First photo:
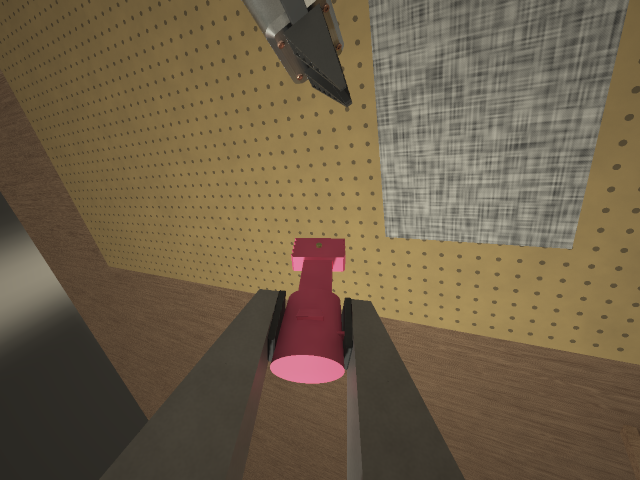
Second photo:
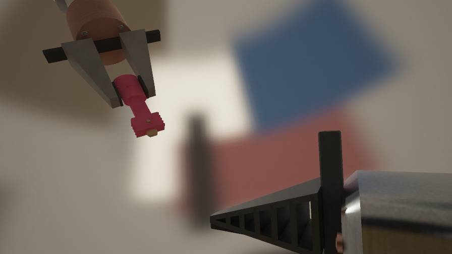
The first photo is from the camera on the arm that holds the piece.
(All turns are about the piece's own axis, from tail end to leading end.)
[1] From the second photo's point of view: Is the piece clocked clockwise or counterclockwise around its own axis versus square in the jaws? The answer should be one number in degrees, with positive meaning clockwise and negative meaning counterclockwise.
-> +7
